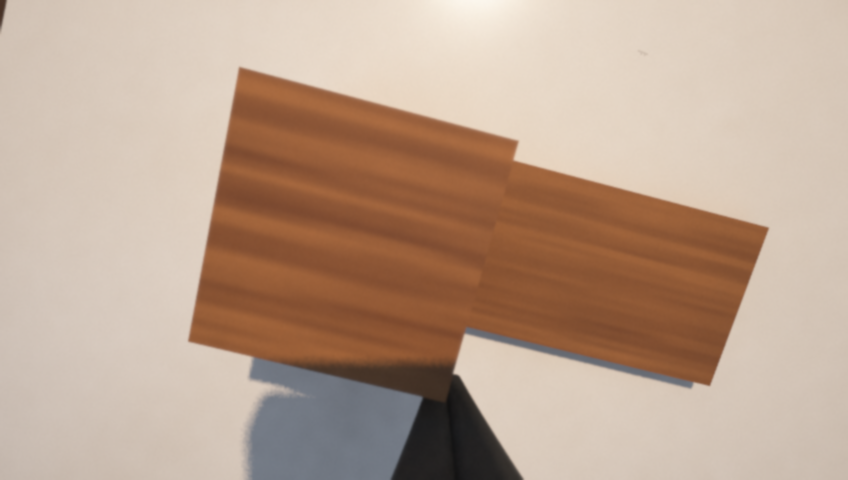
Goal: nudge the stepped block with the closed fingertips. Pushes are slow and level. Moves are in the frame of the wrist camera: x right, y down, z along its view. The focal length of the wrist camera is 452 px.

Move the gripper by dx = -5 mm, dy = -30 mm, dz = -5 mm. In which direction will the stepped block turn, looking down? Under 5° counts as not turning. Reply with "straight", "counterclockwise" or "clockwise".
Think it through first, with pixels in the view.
The push goes from (444, 395) to (429, 295).
In the view, it goes mostly up.
The center of mass is at (421, 236). Projected to the push's height, it's at (421, 242).
The push's line passes through the center of mass.
Pushing up, through the center of mass, slides it with almost no turn.
Answer: straight

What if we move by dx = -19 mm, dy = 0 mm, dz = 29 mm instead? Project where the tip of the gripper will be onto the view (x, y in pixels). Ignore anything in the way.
(388, 367)

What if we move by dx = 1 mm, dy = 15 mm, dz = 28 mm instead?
(444, 410)

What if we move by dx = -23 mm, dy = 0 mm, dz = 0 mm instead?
(367, 395)

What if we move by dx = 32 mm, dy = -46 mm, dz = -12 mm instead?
(566, 237)

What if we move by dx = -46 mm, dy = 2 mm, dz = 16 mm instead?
(302, 385)
